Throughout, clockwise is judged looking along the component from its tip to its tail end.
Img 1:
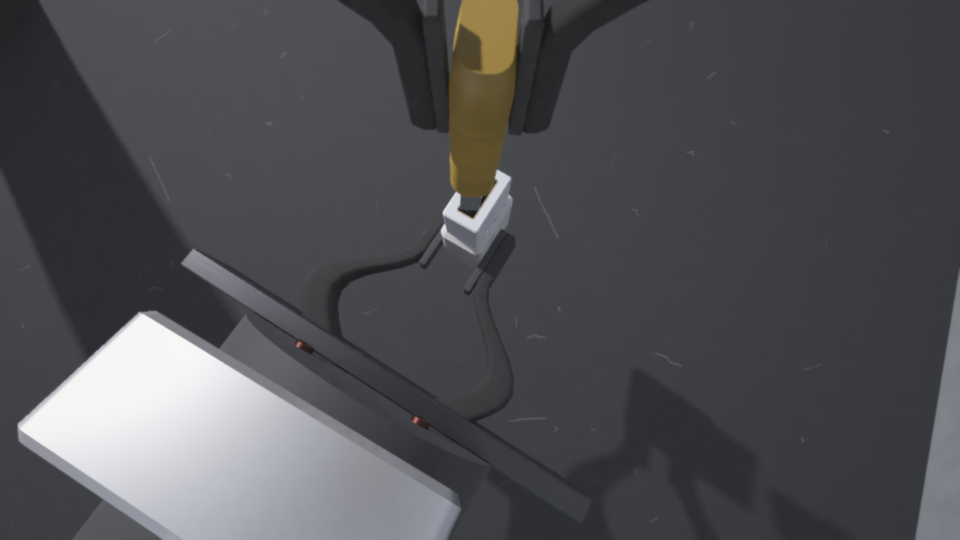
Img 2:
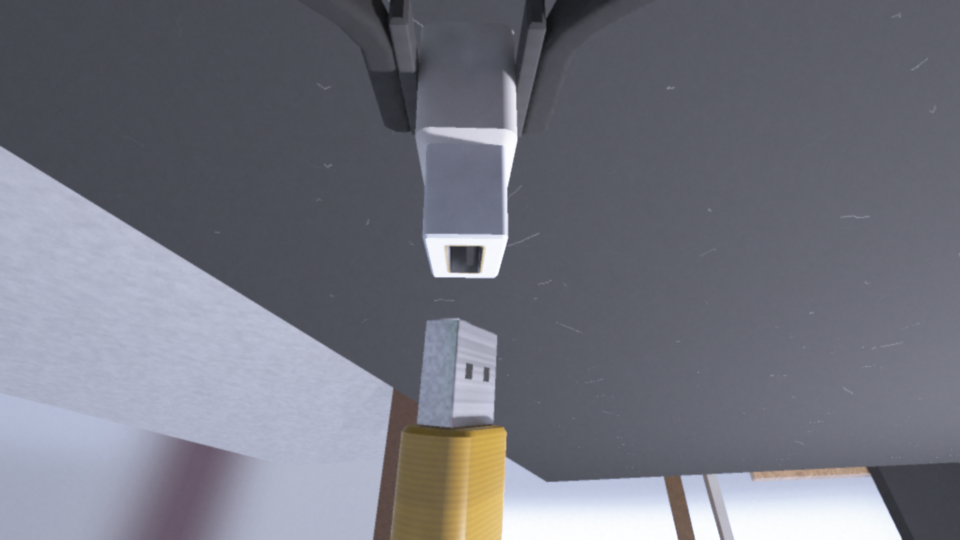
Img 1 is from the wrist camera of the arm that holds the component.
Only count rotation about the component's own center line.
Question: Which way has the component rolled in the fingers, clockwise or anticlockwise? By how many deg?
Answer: anticlockwise, 4°
